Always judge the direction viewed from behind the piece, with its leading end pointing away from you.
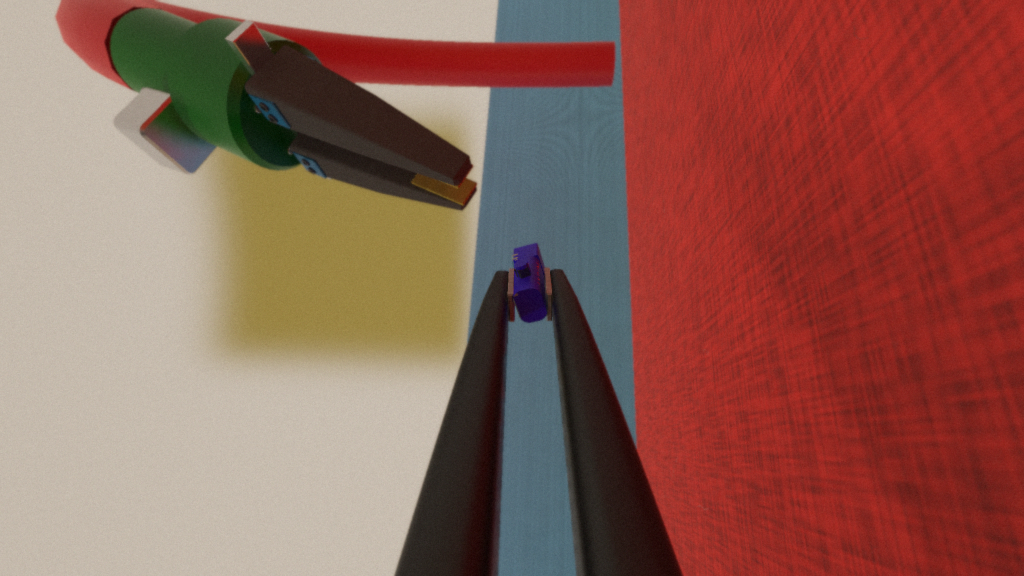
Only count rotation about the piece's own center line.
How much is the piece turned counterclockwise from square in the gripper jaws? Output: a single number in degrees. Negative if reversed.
+15

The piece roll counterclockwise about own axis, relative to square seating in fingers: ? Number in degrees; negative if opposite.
+15
